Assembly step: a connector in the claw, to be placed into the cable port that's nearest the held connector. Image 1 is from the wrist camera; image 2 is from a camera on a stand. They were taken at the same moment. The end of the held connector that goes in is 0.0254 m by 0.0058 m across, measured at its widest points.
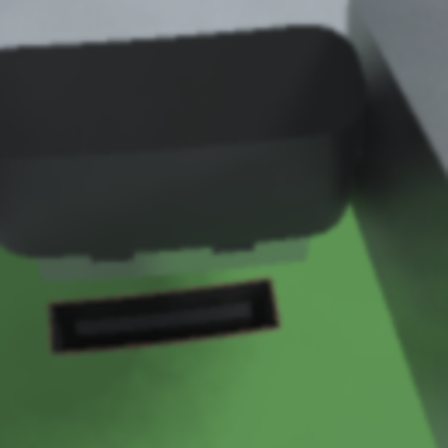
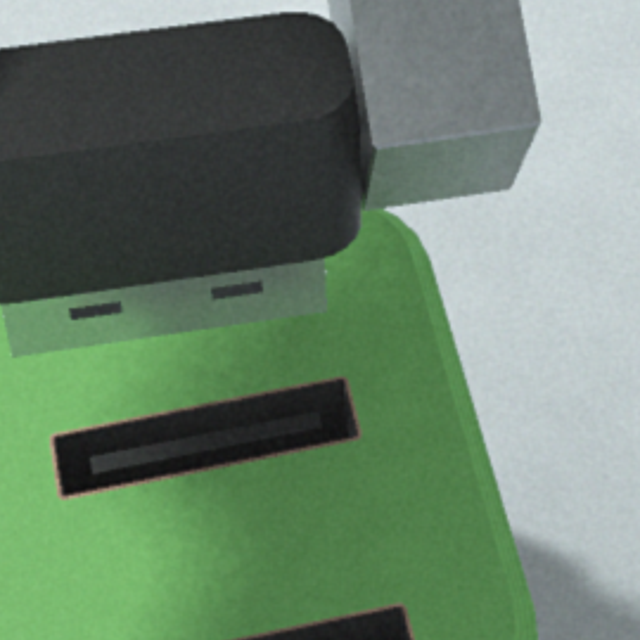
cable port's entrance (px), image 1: x=163, y=318
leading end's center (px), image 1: x=173, y=249
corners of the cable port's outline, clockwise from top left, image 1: x=49, y=303, x=270, y=278, x=279, y=327, x=52, y=353
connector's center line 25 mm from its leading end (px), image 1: x=161, y=113
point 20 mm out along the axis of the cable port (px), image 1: x=156, y=256
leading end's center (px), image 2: x=167, y=307
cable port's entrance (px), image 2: x=205, y=436
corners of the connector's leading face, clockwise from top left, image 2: x=7, y=300, x=316, y=256, x=327, y=313, x=12, y=359
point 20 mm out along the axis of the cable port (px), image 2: x=187, y=296
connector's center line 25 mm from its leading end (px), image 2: x=142, y=112
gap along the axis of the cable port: 19.9 mm
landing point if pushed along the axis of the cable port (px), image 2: x=187, y=446
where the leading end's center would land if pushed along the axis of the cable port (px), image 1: x=177, y=311
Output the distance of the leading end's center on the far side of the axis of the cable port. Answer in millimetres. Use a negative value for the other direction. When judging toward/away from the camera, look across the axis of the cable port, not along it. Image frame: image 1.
0.7
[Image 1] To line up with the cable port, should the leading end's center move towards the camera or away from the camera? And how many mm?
towards, 0.7 mm
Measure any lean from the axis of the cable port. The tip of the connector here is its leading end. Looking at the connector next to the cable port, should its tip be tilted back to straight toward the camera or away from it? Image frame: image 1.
Its tip should be tilted back away from the camera.
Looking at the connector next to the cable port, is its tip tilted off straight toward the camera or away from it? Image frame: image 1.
Its tip is tilted off toward the camera.
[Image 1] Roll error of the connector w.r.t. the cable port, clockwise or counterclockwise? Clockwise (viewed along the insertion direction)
clockwise
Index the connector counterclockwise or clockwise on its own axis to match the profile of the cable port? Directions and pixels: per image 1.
counterclockwise
